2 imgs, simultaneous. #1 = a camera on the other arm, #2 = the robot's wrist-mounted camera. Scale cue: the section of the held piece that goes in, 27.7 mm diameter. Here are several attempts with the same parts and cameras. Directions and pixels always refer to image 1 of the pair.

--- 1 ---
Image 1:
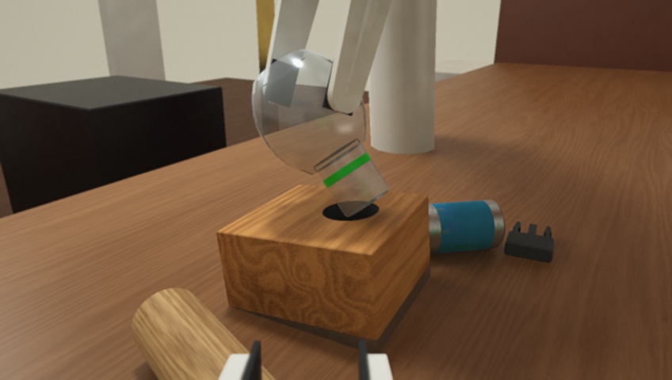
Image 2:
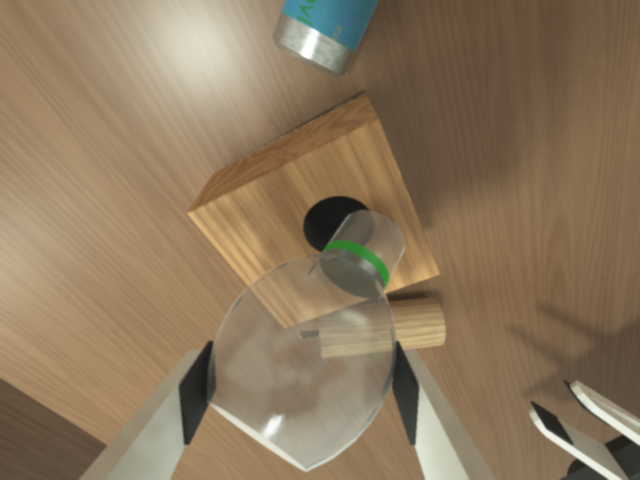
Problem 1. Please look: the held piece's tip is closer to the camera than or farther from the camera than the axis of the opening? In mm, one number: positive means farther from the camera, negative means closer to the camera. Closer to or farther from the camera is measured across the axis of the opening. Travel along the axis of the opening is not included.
-11.0
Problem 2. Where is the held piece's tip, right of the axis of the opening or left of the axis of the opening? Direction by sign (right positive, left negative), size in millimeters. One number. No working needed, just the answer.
9.8
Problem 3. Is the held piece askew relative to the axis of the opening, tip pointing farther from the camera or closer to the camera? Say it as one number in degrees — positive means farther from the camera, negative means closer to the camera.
-16
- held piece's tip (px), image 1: (368, 203)
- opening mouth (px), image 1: (350, 210)
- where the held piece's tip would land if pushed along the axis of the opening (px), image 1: (369, 216)
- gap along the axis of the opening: 7.3 mm

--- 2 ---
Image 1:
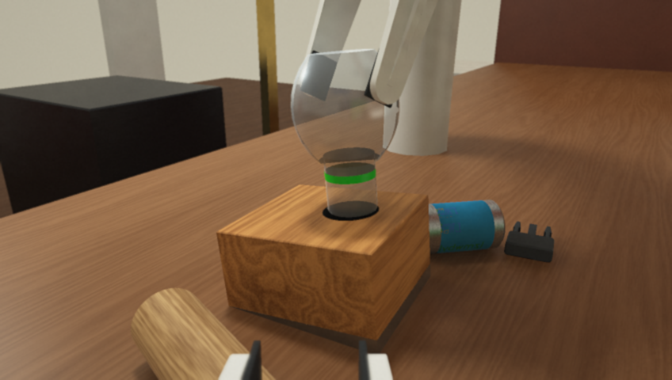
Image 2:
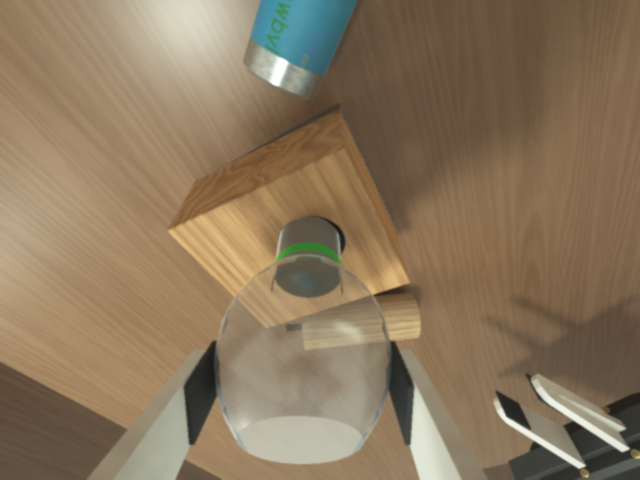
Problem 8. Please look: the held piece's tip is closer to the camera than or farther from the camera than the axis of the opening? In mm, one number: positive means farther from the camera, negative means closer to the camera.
2.3
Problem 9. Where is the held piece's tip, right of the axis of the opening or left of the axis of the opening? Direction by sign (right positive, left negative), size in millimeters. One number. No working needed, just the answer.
1.3
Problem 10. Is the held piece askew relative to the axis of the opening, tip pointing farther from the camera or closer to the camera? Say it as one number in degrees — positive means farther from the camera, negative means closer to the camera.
0
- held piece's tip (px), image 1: (352, 208)
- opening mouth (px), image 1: (350, 210)
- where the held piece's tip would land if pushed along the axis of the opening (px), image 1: (352, 208)
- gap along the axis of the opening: 0.1 mm

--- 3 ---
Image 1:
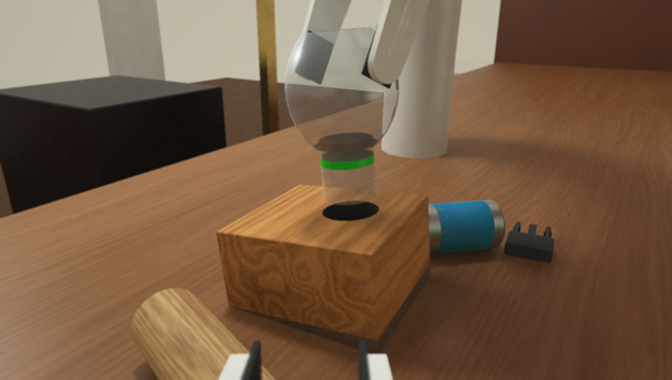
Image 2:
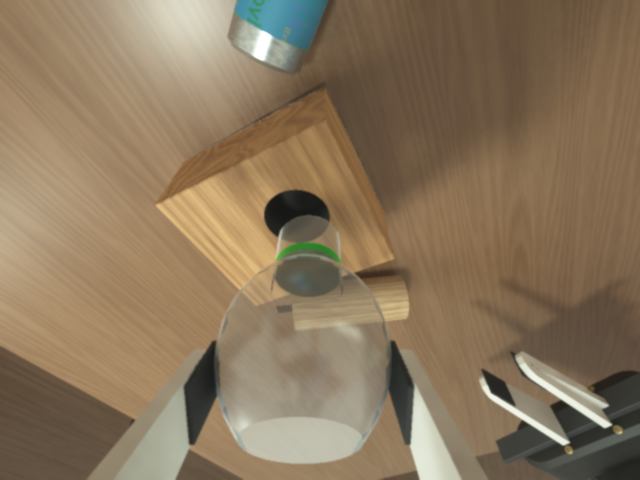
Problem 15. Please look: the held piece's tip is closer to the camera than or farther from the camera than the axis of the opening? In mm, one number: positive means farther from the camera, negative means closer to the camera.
-7.3
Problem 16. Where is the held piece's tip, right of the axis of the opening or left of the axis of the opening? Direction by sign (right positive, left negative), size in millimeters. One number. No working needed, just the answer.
0.3
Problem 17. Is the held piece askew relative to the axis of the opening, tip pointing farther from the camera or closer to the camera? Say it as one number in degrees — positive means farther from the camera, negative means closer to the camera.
0
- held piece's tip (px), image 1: (350, 196)
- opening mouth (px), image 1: (350, 210)
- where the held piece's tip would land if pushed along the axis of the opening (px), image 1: (351, 215)
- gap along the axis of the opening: 10.5 mm

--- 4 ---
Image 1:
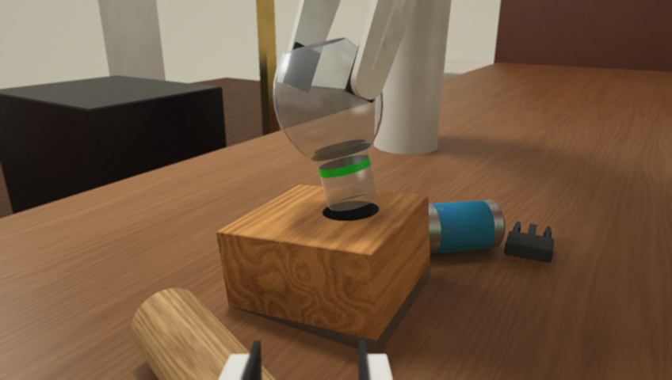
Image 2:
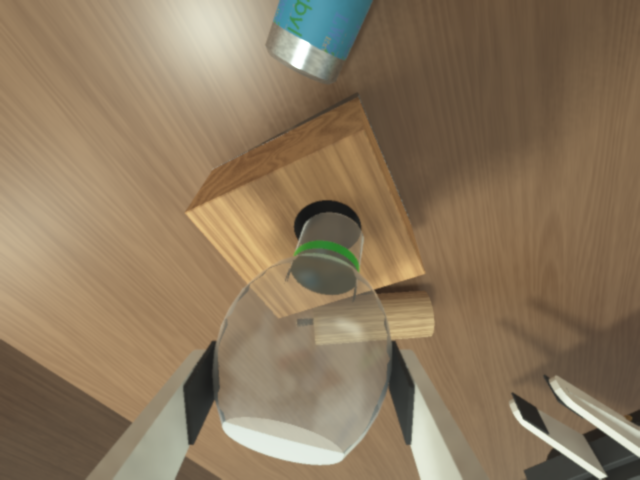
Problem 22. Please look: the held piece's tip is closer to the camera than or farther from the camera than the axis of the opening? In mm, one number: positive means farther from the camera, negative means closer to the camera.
-2.0
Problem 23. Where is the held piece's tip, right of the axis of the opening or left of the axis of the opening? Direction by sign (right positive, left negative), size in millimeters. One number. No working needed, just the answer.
1.8
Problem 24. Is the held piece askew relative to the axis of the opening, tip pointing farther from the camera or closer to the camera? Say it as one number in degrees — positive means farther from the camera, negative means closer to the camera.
-4
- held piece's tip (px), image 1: (353, 202)
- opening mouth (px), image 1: (350, 210)
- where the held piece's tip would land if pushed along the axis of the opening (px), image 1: (353, 211)
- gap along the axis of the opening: 5.3 mm

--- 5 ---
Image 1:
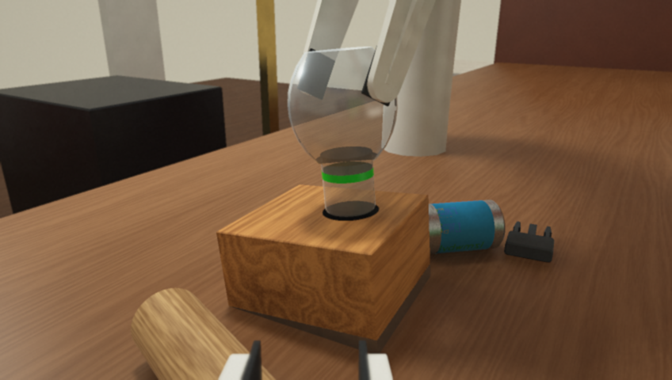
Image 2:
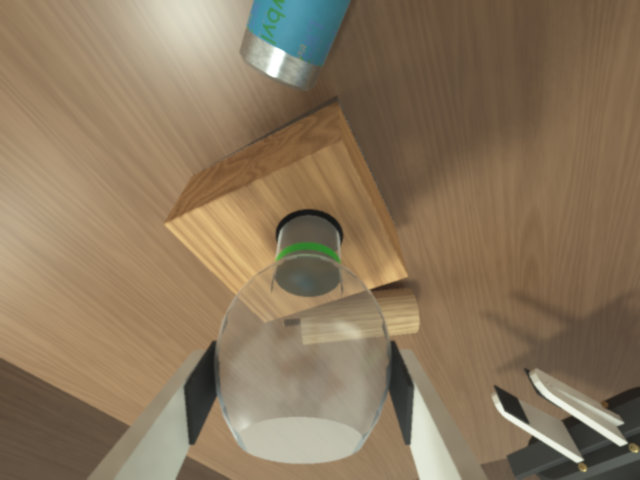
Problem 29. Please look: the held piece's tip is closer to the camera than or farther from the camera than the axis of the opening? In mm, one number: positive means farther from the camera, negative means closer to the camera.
0.0
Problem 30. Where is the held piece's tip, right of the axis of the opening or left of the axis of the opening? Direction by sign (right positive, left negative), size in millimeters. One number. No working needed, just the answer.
0.0
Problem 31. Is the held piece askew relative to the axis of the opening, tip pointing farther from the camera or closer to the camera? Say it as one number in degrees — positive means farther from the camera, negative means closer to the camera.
0
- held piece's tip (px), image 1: (350, 207)
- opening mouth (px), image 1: (350, 210)
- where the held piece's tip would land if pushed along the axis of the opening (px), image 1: (350, 210)
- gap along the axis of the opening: 1.4 mm
